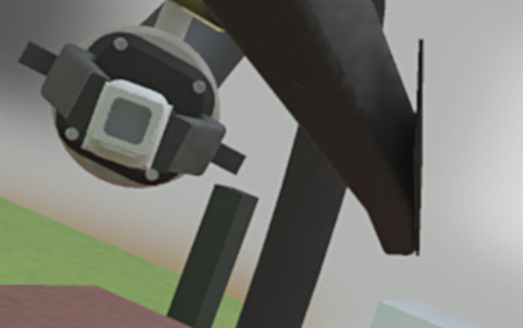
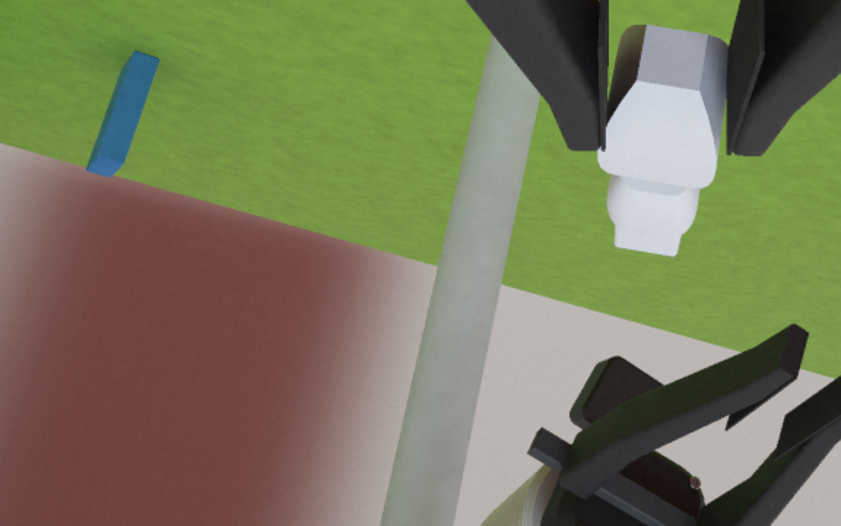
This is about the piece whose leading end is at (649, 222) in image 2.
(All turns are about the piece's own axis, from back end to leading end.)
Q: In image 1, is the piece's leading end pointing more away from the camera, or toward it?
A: toward

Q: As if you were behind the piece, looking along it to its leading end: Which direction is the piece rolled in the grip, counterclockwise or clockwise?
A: clockwise

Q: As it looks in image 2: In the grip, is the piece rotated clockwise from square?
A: yes

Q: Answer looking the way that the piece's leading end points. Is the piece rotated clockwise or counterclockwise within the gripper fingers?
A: clockwise
